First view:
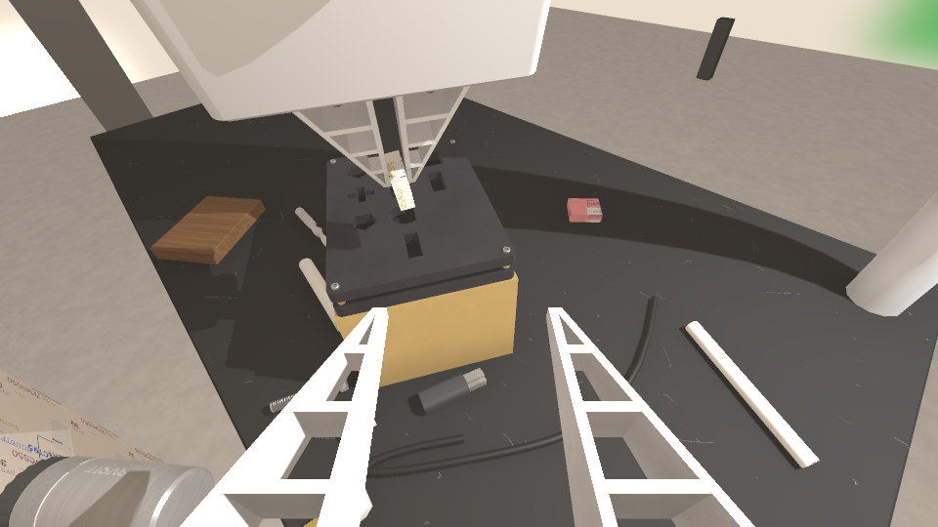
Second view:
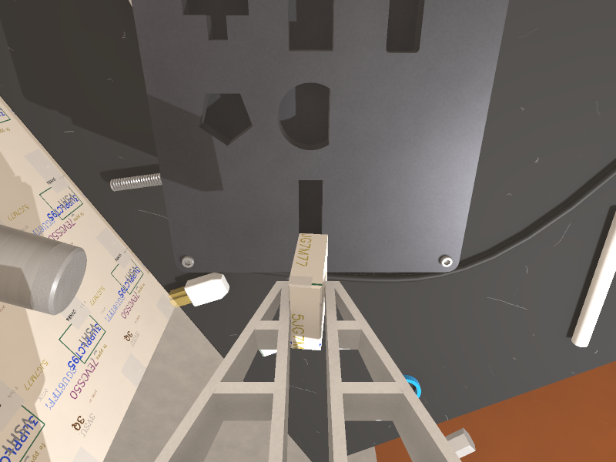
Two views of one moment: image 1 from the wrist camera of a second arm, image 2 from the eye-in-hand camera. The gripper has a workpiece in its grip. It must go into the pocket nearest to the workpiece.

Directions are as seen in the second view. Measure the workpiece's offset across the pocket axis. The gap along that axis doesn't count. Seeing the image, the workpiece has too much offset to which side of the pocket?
The right

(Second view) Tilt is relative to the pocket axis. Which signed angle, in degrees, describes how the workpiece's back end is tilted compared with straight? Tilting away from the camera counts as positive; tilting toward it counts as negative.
+6°

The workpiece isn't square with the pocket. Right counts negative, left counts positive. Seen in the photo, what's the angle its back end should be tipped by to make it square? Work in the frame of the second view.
-6°

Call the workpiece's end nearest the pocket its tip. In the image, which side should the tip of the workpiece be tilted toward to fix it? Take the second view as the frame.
Left

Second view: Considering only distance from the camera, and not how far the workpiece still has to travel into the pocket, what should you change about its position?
Move it closer to the camera

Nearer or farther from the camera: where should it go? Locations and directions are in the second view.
nearer
